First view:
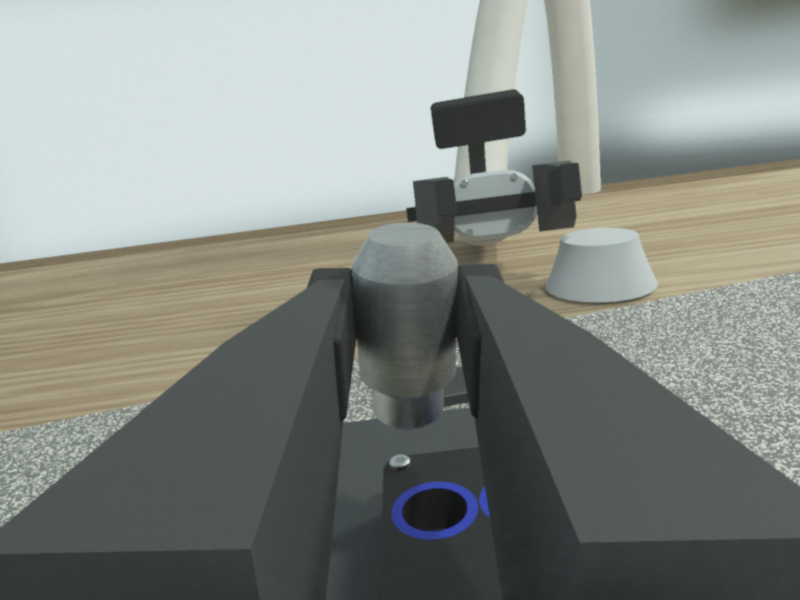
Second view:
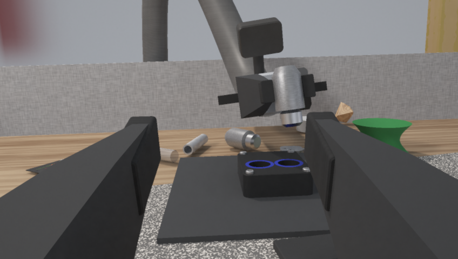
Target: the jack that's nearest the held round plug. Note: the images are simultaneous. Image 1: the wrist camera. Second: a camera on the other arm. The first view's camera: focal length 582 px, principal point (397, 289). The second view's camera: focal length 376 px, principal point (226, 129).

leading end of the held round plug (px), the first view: (408, 414)
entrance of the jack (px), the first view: (434, 508)
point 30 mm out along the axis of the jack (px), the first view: (421, 412)
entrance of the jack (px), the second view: (288, 162)
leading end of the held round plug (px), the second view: (292, 126)
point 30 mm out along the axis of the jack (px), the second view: (288, 127)
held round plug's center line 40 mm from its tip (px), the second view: (286, 78)
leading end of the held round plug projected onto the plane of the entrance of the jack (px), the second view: (292, 162)
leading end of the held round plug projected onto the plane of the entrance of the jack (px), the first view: (422, 515)
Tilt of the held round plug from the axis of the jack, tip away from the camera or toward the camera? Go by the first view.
away
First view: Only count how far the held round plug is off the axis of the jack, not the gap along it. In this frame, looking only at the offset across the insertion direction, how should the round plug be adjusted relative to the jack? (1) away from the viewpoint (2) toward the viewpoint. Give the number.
1
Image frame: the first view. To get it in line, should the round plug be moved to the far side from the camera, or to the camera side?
To the far side from the camera, 2 mm.
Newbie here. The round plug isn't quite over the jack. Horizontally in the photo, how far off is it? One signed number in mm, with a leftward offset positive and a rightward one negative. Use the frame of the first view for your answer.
+4 mm
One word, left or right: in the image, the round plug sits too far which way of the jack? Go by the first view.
left
